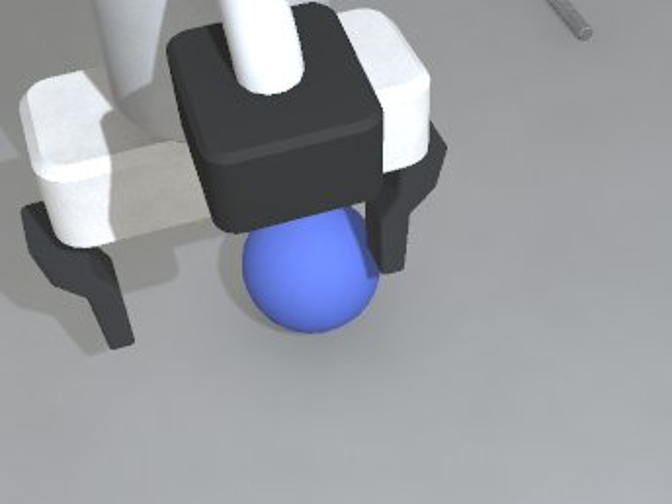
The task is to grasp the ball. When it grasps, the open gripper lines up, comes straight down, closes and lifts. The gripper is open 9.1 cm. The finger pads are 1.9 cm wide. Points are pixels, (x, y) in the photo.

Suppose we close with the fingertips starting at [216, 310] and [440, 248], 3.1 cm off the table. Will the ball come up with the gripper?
Yes
